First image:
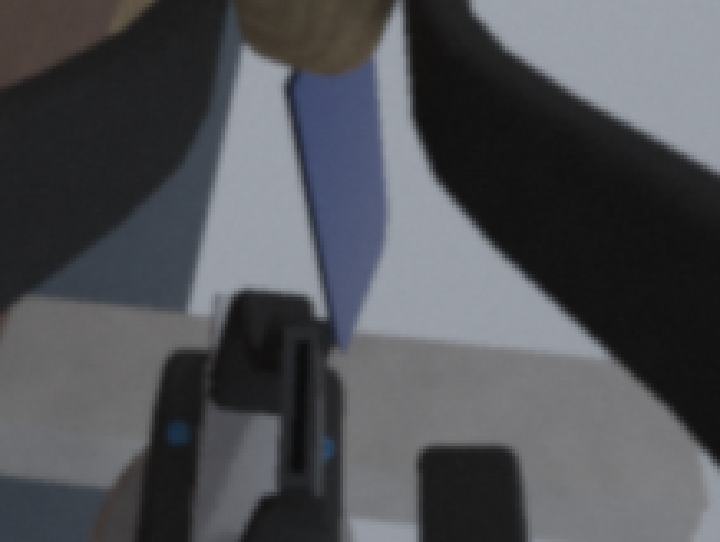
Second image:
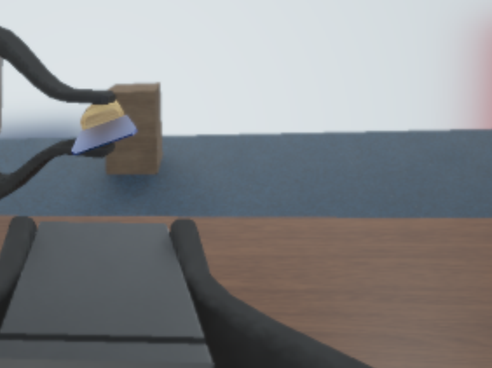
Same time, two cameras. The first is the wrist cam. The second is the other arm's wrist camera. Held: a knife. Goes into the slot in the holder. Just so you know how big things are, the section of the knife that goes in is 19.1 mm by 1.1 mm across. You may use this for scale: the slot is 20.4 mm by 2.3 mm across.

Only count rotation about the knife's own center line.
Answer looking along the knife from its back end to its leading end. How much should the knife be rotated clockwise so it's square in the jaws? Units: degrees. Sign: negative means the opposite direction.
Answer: -20
